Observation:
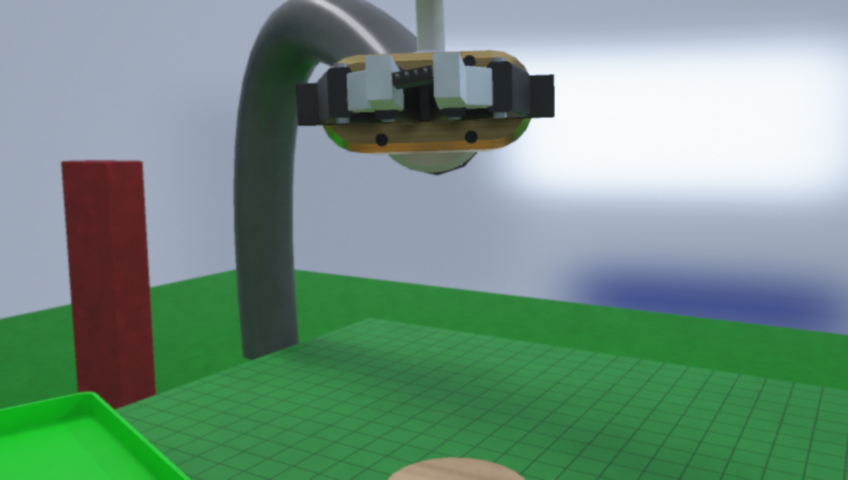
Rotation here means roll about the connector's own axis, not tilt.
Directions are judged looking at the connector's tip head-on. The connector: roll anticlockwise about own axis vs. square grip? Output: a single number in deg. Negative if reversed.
9

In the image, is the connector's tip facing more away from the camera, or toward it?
Toward

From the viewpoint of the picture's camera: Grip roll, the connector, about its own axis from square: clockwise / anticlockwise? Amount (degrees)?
Anticlockwise, 9 degrees

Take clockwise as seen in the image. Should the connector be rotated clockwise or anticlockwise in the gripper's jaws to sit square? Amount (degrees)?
Clockwise, 9 degrees
